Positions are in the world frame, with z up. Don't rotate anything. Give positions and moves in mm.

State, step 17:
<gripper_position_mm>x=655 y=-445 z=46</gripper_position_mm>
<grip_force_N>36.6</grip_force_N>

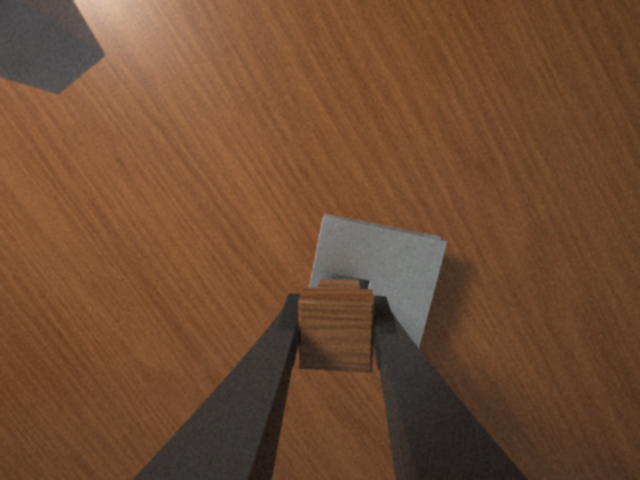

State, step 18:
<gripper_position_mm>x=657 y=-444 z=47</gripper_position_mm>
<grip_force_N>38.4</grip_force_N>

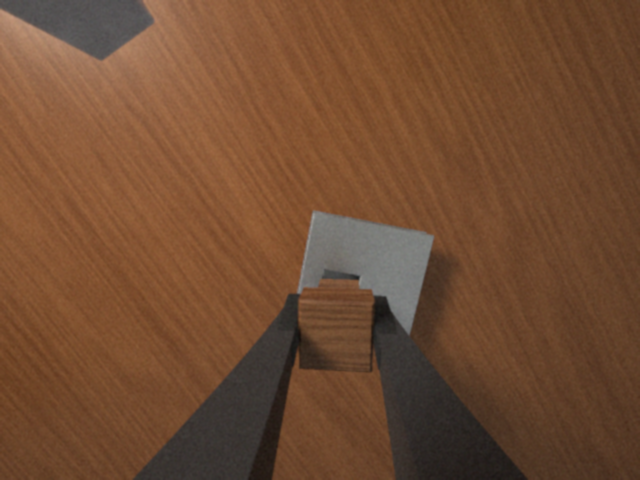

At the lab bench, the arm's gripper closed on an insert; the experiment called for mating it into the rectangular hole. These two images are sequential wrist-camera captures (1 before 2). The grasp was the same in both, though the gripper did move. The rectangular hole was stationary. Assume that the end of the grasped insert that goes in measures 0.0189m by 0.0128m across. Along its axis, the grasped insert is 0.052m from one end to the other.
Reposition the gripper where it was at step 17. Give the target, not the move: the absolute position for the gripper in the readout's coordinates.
x=655 y=-445 z=46

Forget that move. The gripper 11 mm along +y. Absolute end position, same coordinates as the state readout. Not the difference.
x=657 y=-433 z=47
